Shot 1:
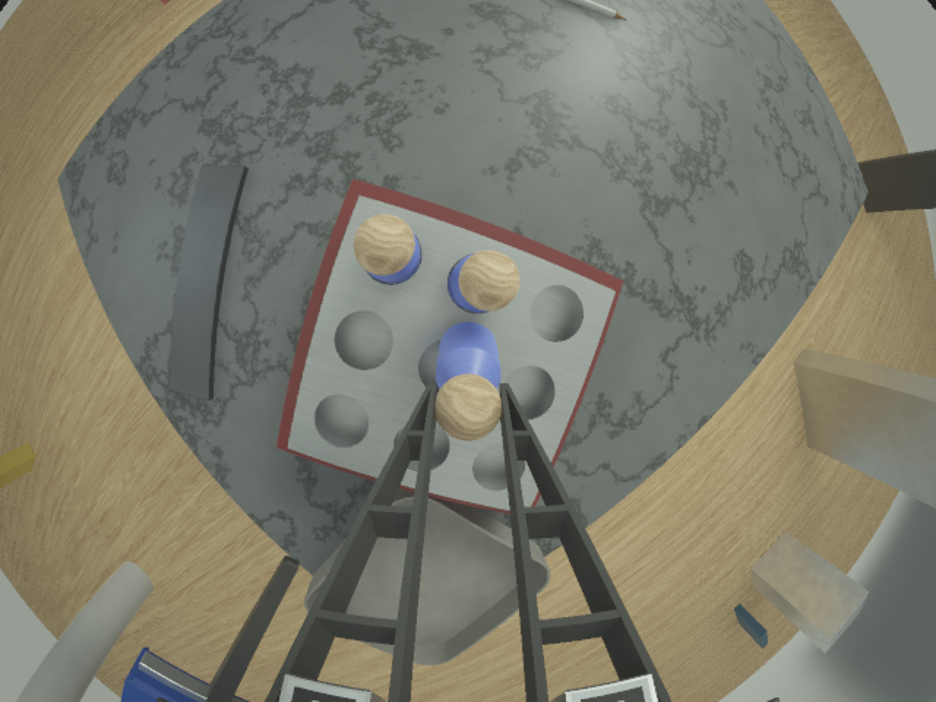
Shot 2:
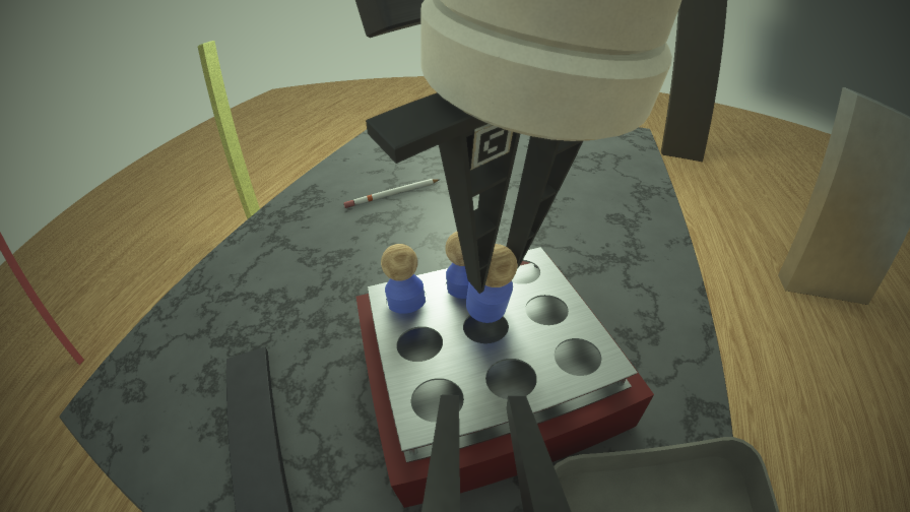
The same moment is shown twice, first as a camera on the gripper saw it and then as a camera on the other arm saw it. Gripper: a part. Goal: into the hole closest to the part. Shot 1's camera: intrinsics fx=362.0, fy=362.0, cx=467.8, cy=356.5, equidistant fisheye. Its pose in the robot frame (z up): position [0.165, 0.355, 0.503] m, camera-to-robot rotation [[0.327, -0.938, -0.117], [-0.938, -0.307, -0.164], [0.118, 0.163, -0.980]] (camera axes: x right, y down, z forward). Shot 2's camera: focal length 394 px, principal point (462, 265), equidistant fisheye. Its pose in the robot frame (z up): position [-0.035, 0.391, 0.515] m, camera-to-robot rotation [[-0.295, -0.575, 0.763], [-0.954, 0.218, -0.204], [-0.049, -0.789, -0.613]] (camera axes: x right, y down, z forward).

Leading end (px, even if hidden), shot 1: (468, 348)
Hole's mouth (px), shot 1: (448, 368)
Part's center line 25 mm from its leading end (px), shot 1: (468, 374)
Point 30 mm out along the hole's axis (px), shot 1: (452, 381)
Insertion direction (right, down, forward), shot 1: [-0.12, -0.16, 0.98]
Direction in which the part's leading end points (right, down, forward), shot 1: [0.00, -0.48, 0.88]
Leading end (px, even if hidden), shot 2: (486, 304)
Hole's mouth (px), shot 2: (485, 326)
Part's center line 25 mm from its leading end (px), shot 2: (490, 286)
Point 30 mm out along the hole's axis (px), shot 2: (485, 292)
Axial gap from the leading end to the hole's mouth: 6.2 mm
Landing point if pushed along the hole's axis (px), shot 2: (486, 311)
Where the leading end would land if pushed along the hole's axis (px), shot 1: (466, 346)
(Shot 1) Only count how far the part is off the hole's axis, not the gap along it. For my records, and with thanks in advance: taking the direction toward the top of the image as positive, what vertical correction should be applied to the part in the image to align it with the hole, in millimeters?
-11.1 mm
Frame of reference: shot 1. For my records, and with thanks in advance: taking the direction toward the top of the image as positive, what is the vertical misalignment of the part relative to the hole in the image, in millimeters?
+11.1 mm
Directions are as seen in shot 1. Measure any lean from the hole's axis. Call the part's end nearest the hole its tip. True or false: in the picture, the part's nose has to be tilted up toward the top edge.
False
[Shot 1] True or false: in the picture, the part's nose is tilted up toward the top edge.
True
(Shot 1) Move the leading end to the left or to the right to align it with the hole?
Left
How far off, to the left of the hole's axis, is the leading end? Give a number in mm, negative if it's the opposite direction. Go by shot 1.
-9.5
